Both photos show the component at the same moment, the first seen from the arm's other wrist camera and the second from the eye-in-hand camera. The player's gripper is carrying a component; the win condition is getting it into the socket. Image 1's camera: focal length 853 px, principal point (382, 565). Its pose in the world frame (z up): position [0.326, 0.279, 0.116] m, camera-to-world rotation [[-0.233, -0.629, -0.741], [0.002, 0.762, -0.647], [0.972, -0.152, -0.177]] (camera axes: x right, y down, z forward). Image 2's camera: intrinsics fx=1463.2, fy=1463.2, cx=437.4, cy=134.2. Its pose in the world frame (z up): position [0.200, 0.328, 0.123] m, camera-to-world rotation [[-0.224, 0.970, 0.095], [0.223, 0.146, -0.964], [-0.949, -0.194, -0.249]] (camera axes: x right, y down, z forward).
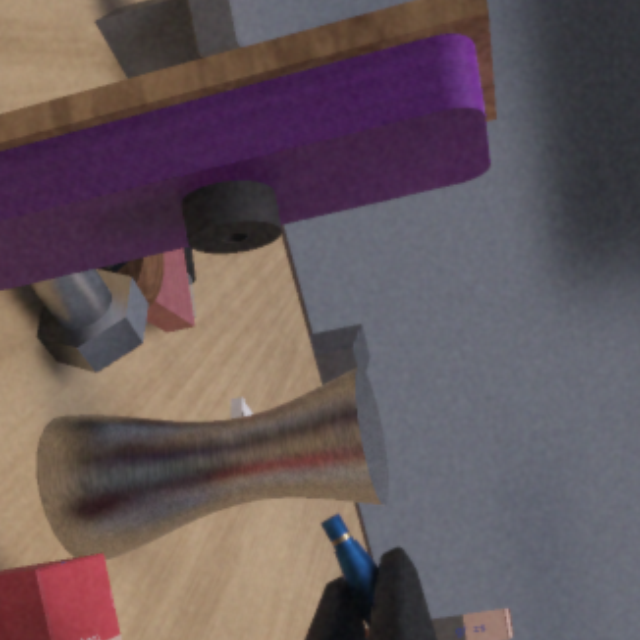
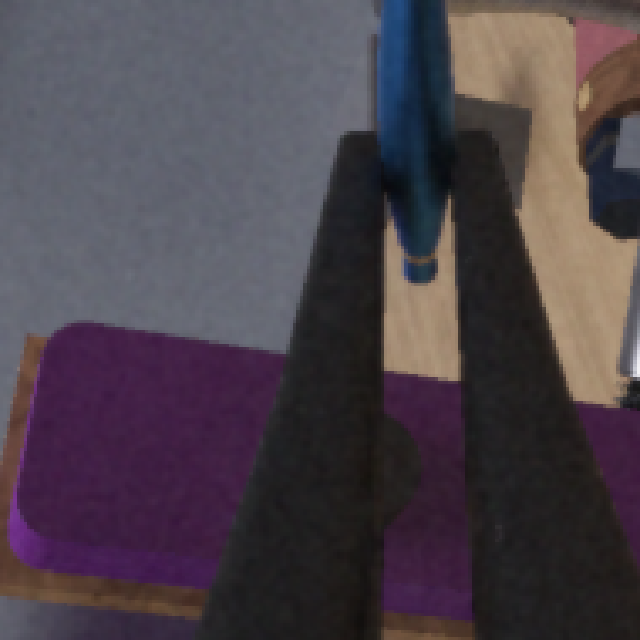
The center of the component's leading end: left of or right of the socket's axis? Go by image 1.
Right
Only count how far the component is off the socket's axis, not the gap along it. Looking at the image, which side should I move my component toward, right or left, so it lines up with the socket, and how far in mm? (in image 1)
Left, 7.2 mm
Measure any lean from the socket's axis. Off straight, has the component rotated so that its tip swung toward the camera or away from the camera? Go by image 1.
Toward the camera
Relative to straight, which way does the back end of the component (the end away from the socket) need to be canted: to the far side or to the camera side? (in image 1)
Camera side
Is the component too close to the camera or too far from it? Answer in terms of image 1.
Too close
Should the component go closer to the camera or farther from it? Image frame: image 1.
Farther
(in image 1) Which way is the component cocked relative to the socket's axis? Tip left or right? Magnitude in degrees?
20.2 deg left
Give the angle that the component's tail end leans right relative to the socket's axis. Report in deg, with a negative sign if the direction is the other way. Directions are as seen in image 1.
20.2
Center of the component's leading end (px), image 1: (329, 518)
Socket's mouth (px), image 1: (235, 238)
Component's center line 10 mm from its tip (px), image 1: (359, 570)
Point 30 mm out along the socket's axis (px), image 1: (267, 420)
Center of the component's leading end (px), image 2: (419, 272)
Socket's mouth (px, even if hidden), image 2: (365, 460)
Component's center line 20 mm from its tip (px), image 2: (416, 132)
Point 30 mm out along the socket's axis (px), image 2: (438, 350)
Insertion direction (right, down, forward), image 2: [-0.32, 0.59, 0.74]
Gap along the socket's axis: 47.9 mm
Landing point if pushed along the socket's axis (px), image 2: (305, 466)
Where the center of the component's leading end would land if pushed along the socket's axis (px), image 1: (278, 223)
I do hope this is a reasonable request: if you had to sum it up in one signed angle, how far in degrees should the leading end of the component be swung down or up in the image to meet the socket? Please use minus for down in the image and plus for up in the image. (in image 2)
+8.5°
